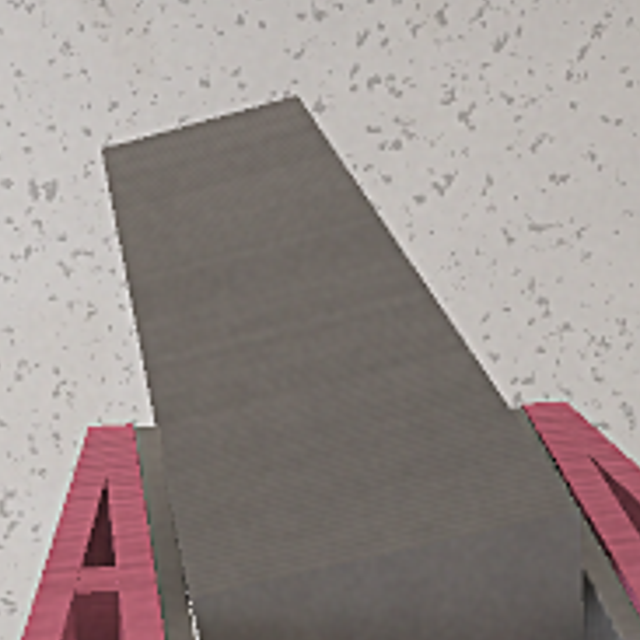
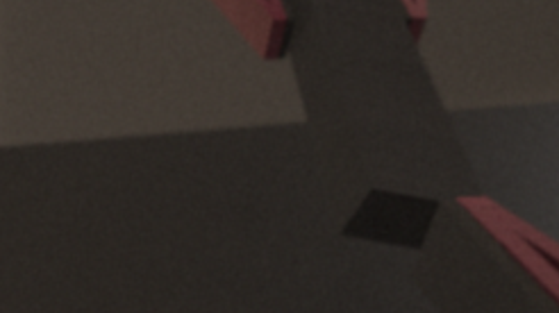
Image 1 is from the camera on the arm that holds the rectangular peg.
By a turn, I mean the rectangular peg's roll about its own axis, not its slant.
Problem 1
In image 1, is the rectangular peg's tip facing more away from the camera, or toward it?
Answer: away

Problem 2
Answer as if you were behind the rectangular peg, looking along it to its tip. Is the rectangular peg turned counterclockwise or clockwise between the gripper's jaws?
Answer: counterclockwise

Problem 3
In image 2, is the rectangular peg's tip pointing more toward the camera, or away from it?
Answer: toward

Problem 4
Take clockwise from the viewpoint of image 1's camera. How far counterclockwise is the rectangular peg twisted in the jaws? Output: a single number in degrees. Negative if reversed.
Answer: 12.2
